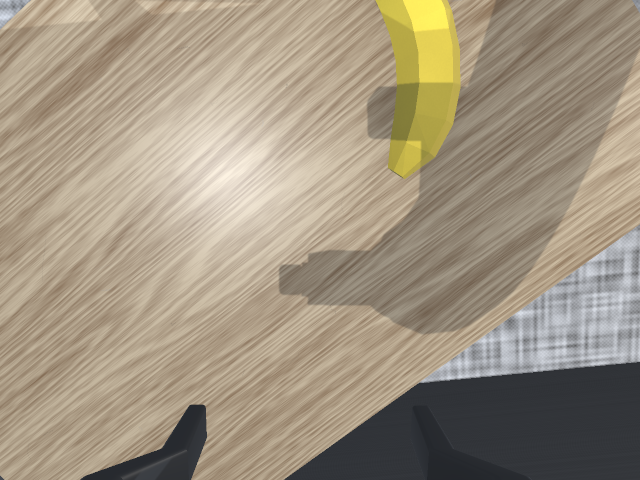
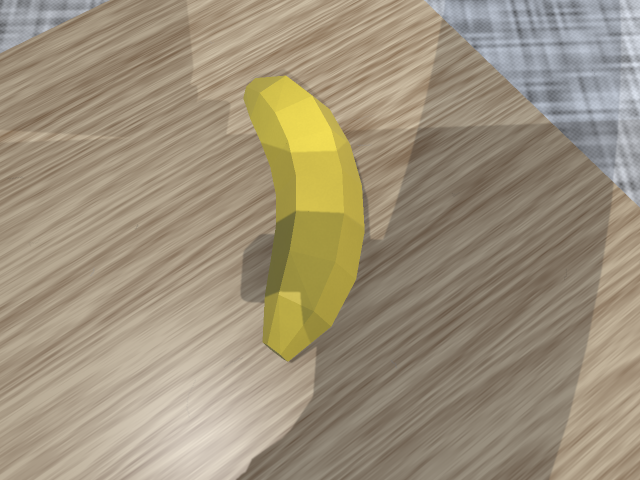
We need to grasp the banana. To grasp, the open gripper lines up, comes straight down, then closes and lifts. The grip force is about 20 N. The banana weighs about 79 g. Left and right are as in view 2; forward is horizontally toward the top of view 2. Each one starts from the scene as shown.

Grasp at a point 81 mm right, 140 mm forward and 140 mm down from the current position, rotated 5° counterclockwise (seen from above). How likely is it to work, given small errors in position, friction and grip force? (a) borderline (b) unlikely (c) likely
c

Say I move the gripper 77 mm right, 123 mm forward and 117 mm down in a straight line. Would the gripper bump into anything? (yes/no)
no

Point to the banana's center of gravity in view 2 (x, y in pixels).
(306, 193)

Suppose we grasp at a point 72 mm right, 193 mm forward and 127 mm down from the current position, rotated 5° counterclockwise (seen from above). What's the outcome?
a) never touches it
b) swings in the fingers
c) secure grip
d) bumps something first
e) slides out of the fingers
e

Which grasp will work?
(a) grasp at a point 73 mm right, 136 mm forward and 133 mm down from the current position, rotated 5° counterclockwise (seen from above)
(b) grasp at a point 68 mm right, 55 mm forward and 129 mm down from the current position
(a)
